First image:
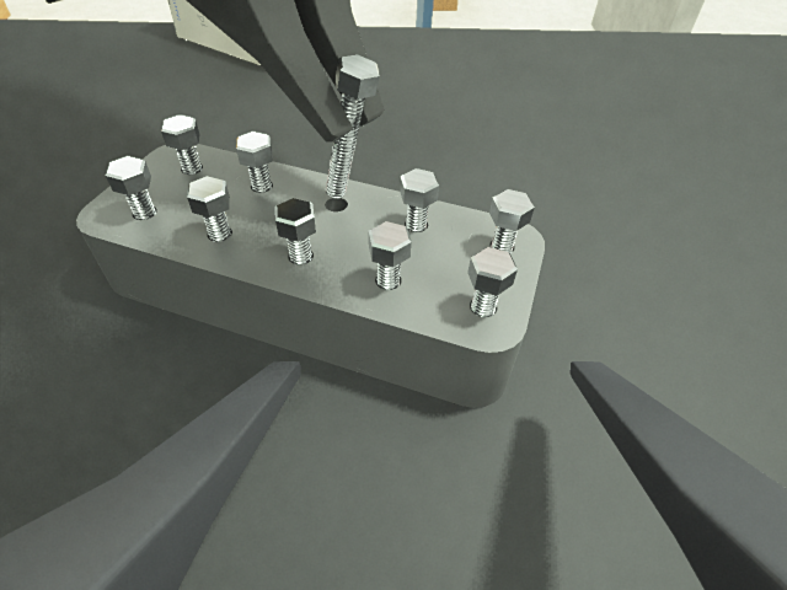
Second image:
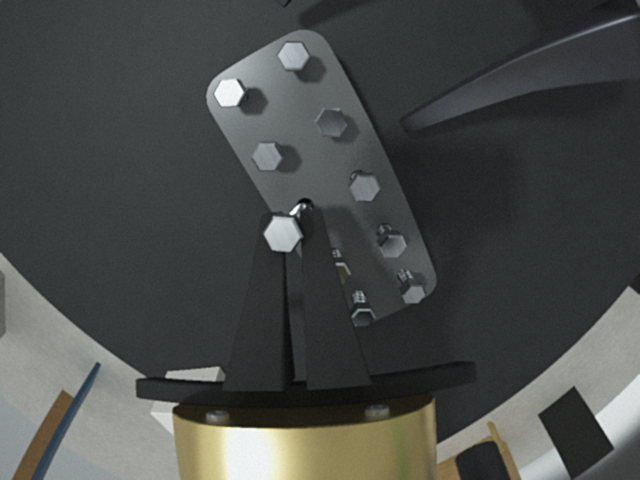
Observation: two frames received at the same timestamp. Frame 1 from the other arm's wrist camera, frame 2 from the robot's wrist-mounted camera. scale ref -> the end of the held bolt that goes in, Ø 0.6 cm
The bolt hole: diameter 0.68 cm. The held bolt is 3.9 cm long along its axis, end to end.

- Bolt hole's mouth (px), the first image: (336, 204)
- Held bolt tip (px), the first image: (335, 192)
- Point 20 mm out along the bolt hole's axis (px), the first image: (332, 145)
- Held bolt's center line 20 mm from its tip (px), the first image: (346, 134)
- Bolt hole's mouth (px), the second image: (305, 205)
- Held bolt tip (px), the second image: (304, 210)
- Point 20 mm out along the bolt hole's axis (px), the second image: (304, 224)
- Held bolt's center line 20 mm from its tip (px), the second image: (295, 220)
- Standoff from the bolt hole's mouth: 4.1 mm
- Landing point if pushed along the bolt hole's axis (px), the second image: (304, 207)
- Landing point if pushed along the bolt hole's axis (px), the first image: (336, 203)
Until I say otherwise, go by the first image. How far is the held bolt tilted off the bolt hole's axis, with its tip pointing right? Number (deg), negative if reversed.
-11.3
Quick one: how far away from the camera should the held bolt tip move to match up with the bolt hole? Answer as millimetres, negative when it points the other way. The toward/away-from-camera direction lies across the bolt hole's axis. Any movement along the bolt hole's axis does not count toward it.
-0.5
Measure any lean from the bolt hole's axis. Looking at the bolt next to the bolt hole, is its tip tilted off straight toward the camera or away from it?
Its tip is tilted off away from the camera.
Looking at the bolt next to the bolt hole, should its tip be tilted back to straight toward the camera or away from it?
Its tip should be tilted back toward the camera.
